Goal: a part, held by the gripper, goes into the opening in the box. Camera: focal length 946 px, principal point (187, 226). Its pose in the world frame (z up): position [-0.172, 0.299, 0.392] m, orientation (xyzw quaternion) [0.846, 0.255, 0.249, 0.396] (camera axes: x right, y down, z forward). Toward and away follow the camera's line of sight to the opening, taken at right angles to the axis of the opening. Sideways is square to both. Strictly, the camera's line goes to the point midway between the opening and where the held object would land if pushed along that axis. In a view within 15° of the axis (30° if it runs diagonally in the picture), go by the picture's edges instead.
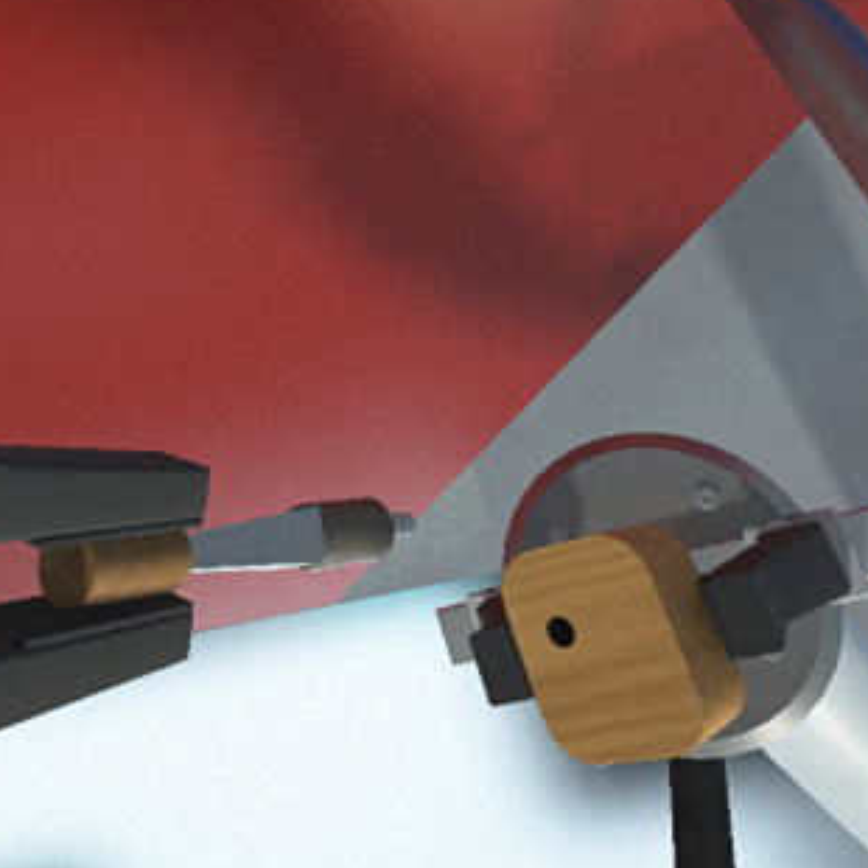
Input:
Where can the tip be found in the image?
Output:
(406, 523)

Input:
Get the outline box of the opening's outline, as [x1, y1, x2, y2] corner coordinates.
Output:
[546, 616, 575, 648]

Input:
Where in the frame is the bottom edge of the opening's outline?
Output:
(566, 647)

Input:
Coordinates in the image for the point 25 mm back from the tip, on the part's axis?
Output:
(301, 537)

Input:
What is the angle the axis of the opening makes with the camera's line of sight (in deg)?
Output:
27

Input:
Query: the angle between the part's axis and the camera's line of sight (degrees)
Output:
34

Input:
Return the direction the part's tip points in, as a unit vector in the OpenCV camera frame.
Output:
[0.72, 0.14, 0.68]

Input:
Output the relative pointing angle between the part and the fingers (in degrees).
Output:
2

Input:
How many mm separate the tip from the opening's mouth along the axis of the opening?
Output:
2 mm

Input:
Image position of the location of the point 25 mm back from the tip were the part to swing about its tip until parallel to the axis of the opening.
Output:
(303, 540)

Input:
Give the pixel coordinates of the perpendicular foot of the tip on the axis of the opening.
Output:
(555, 634)

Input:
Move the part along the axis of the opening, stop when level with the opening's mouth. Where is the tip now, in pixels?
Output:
(412, 522)

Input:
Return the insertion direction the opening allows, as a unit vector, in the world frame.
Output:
[0.99, 0.00, -0.13]

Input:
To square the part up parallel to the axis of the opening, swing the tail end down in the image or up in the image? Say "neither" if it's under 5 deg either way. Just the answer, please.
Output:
neither

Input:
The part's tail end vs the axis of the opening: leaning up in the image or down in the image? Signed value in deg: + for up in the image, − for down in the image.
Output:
1

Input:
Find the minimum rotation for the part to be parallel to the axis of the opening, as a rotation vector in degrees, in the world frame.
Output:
[0, 1, -1]

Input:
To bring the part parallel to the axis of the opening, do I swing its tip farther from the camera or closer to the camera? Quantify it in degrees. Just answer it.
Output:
1 deg farther

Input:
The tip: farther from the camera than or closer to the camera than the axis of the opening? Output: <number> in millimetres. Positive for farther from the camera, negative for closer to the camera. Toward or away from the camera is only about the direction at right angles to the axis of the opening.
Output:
17

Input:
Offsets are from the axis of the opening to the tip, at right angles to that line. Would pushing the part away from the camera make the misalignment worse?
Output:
Yes

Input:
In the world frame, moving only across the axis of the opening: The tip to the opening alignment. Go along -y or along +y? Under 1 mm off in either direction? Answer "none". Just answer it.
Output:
+y
